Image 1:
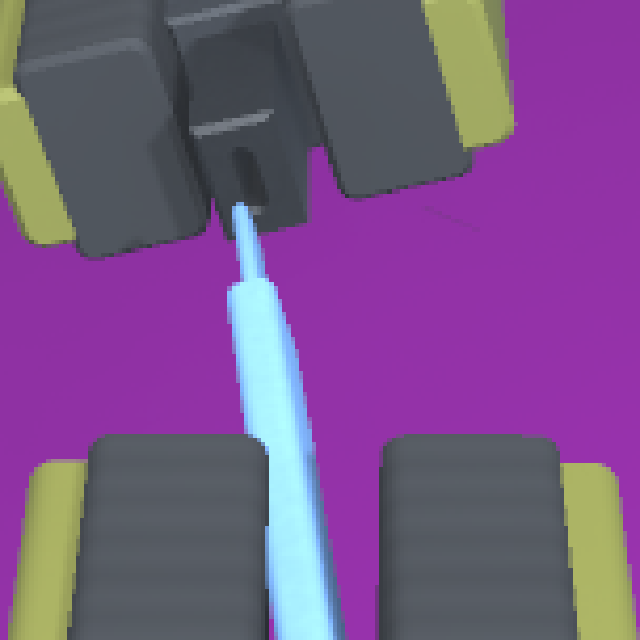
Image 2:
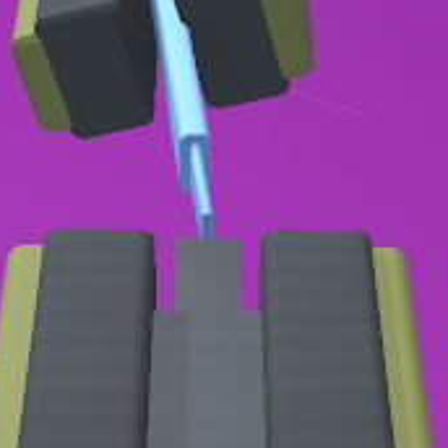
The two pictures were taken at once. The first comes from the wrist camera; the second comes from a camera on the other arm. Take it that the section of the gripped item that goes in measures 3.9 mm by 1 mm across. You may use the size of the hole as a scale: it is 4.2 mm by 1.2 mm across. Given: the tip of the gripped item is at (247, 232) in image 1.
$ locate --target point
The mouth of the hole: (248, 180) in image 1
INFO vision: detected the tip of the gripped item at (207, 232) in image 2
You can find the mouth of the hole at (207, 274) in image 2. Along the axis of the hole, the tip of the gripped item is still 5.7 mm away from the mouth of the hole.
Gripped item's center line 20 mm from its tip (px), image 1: (278, 430)
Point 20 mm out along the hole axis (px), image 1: (239, 379)
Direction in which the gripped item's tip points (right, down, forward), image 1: [-0.12, -0.52, 0.85]
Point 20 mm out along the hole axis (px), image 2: (208, 137)
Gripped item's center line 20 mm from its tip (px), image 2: (184, 102)
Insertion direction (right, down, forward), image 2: [0.01, 0.55, -0.83]
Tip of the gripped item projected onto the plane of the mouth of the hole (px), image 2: (207, 274)
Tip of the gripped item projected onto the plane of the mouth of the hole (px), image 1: (249, 179)
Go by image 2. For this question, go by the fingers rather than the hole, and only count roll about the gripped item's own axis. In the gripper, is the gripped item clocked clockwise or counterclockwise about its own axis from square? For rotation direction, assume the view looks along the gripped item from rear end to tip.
Counterclockwise
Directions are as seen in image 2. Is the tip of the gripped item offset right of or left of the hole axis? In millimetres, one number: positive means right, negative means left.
-0.1
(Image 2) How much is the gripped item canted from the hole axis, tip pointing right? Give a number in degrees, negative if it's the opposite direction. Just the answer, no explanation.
6
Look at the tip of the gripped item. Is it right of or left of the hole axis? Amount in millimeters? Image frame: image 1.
0.0 mm
